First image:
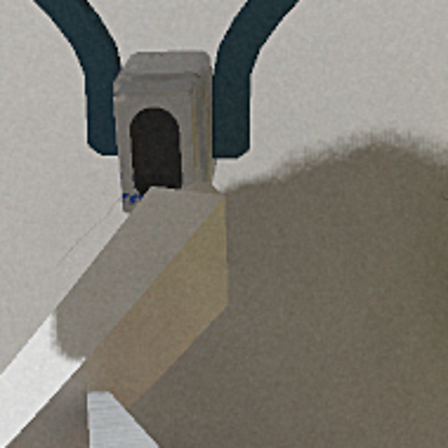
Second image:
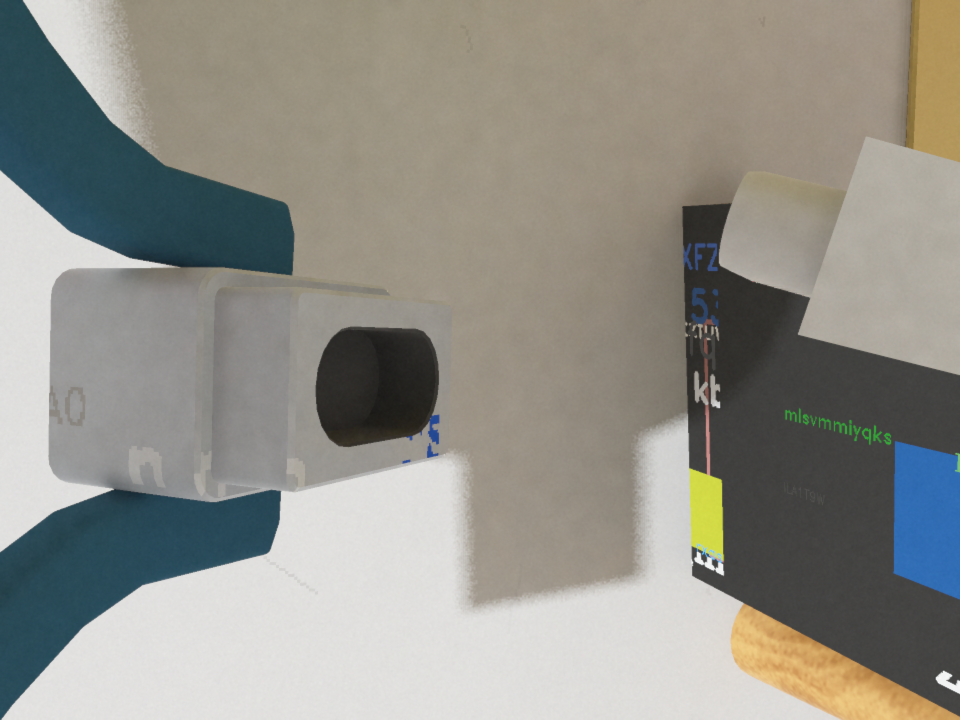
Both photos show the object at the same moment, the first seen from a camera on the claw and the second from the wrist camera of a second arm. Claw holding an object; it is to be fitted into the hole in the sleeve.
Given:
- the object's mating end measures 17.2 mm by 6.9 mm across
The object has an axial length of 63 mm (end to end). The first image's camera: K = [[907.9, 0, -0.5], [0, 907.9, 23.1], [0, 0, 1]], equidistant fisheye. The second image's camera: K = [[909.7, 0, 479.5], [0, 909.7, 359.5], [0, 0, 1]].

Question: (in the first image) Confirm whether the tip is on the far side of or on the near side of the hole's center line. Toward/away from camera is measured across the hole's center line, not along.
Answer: Near side
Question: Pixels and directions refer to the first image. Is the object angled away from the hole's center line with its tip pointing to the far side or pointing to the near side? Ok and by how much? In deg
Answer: Near side, 6.5 deg
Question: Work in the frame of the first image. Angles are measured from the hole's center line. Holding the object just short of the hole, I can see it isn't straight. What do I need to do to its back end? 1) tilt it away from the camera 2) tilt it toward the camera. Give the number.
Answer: 2
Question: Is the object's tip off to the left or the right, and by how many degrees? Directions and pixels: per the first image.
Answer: The right, 14.7°
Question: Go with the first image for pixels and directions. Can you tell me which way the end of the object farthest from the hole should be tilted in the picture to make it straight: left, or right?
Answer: Right
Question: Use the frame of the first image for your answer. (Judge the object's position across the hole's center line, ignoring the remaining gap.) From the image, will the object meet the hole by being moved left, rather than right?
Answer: Yes
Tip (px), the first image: (206, 227)
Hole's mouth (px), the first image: (156, 155)
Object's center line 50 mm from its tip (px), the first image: (46, 409)
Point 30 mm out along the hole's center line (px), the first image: (128, 225)
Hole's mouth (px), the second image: (384, 384)
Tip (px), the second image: (746, 227)
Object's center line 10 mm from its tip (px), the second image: (890, 265)
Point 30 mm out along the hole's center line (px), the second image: (741, 405)
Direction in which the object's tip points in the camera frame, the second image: [-0.87, -0.31, 0.38]
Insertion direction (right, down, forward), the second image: [-0.90, -0.04, 0.43]
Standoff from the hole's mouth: 30 mm
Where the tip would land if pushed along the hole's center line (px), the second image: (391, 235)
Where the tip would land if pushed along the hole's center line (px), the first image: (221, 157)
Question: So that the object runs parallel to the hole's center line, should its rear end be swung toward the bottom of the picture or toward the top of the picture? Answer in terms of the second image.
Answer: Up
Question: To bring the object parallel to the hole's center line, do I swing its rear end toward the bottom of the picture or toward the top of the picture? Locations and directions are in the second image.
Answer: Up
